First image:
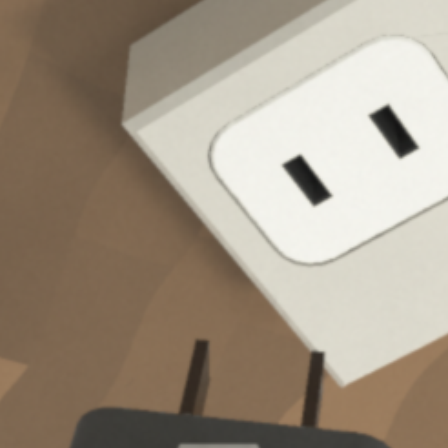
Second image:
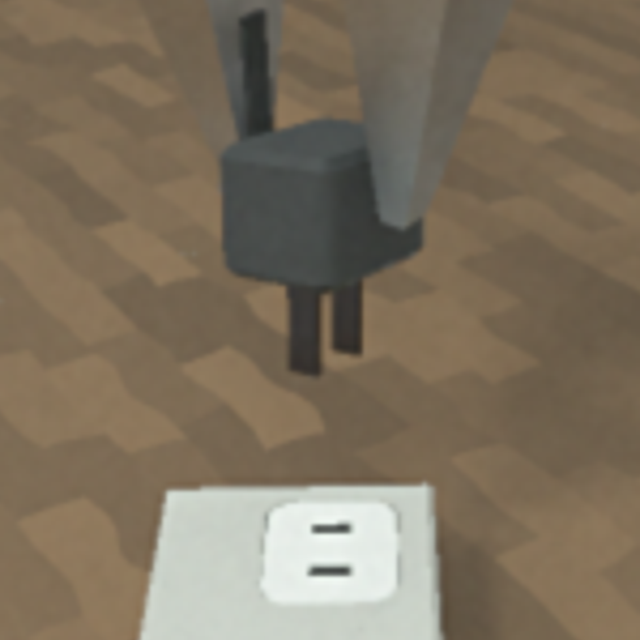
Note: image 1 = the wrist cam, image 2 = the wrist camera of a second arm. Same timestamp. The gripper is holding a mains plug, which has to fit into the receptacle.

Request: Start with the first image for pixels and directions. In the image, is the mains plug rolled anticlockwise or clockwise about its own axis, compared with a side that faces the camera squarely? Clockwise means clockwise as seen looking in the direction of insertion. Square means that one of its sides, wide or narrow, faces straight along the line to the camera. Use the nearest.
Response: Anticlockwise
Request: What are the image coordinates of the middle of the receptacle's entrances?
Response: (350, 156)
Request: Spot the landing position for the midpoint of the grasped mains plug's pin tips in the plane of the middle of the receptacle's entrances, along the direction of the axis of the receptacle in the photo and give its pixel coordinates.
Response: (254, 209)
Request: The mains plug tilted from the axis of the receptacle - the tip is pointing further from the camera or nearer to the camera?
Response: Nearer
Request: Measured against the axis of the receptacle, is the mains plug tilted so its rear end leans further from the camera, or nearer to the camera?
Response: Further
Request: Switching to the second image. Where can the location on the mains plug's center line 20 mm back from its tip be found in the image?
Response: (325, 257)
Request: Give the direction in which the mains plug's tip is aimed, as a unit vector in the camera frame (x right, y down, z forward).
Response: [0.01, 0.90, 0.44]
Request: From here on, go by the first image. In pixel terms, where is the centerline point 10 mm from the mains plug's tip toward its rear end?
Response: (248, 429)
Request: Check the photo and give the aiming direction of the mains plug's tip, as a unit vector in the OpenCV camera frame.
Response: [0.15, -0.61, 0.78]
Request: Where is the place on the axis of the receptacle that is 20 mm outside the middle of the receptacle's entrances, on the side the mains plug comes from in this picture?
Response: (363, 248)
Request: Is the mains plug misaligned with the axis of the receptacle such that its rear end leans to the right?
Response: No
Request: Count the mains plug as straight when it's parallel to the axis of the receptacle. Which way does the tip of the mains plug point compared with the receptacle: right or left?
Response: Right
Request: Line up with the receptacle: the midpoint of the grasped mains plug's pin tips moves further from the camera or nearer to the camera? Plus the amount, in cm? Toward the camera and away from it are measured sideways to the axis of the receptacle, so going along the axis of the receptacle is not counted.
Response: 0.66 cm nearer
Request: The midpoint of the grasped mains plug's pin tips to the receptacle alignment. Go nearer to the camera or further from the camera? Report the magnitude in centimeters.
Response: 0.66 cm nearer
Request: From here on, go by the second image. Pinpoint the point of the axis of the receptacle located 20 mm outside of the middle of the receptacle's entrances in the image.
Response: (326, 457)
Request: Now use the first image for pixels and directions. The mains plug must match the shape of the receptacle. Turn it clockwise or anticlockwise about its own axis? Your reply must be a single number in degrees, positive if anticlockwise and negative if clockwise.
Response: 34.3
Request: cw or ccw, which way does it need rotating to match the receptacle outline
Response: ccw
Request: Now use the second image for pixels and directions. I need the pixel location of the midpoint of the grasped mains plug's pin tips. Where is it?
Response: (326, 364)
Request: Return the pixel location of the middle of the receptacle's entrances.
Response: (330, 549)
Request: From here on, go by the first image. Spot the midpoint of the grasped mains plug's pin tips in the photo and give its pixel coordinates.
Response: (260, 363)
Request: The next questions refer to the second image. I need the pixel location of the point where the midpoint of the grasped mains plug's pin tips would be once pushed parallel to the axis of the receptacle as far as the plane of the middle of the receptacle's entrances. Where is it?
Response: (333, 504)
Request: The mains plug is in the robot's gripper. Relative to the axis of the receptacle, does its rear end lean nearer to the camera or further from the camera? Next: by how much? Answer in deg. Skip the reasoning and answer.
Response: 9.4° further
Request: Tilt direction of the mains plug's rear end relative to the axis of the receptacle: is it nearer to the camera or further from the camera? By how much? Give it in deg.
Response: 9.4° further
